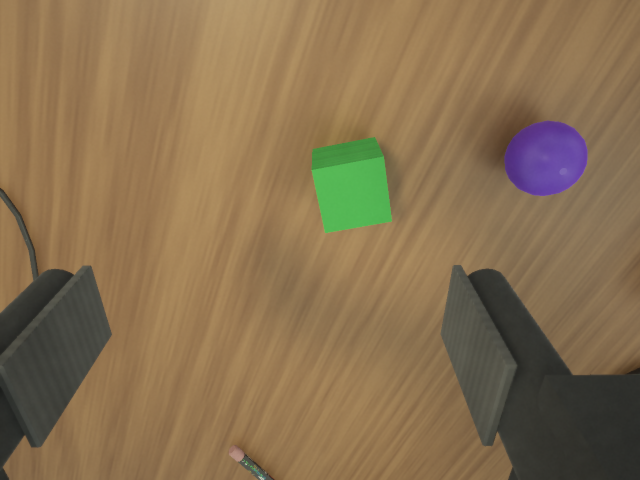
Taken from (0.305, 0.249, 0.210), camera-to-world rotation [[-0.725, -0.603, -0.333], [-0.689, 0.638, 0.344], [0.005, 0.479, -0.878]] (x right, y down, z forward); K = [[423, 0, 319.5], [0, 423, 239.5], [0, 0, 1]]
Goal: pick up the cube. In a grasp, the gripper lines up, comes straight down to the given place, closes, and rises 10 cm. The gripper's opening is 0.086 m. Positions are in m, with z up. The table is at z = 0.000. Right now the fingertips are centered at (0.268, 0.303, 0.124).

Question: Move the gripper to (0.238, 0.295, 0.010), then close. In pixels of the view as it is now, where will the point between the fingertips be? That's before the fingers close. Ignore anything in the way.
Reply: (350, 187)

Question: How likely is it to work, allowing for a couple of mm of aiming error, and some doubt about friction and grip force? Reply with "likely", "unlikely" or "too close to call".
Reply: likely
